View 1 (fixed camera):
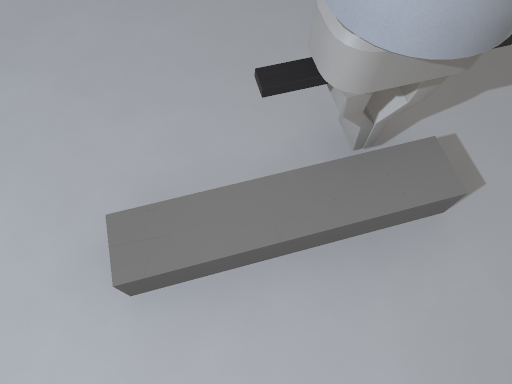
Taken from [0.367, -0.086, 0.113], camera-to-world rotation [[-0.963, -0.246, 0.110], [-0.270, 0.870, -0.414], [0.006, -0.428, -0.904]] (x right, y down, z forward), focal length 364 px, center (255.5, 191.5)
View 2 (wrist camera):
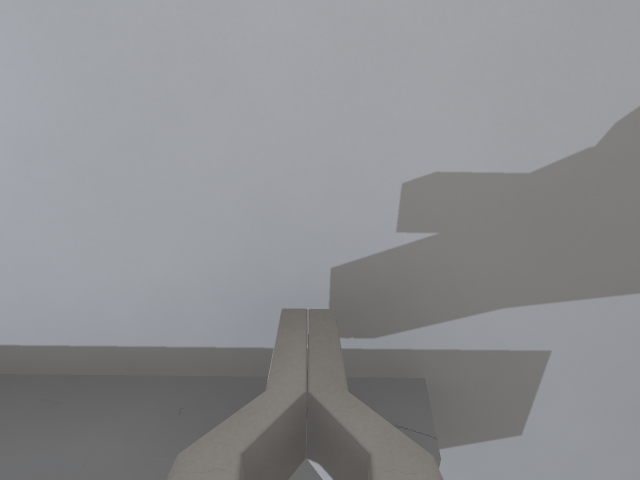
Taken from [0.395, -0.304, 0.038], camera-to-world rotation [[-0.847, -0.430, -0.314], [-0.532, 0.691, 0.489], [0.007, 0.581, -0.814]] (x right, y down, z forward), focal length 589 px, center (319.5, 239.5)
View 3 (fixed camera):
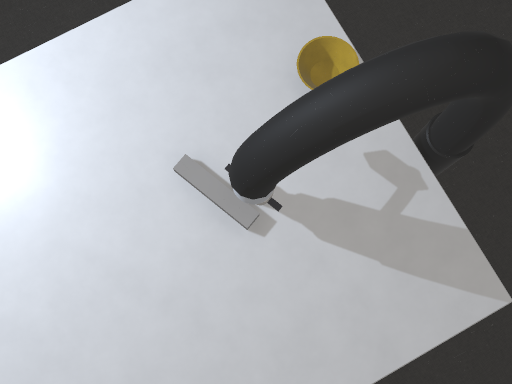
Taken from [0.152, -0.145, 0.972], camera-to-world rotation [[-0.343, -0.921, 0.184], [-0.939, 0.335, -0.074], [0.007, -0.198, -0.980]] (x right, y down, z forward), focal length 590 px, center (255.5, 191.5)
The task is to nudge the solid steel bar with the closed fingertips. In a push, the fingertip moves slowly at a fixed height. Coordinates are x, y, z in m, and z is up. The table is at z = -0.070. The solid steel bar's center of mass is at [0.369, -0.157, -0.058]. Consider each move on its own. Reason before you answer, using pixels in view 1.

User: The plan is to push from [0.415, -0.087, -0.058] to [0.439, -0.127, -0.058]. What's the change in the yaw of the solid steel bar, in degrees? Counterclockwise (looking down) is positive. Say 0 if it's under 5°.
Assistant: Center of mass: [287, 213]
Path: [149, 329] to [135, 231]
Looking along the push, its line passes 0.075 m left of the center of mass.
Pushing on the left turns it clockwise.
Answer: -20

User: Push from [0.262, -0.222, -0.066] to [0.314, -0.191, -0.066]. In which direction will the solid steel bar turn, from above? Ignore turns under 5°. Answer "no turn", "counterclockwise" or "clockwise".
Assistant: Center of mass: [287, 213]
Path: [495, 164] to [399, 189]
Looking along the push, its line passes 0.001 m right of the center of mass.
That leaves almost no lever to turn it.
Answer: no turn

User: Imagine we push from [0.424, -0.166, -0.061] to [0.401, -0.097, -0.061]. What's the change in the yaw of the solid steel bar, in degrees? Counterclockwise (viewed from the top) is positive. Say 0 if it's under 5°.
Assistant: Center of mass: [287, 213]
Path: [193, 175] to [188, 316]
Looking along the push, its line passes 0.049 m right of the center of mass.
Pushing on the right turns it counterclockwise.
Answer: 35

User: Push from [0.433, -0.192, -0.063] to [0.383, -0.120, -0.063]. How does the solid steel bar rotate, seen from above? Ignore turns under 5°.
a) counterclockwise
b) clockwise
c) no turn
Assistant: Center of mass: [287, 213]
Path: [193, 134] to [241, 278]
Looking along the push, its line passes 0.032 m right of the center of mass.
Pushing on the right turns it counterclockwise.
Answer: a
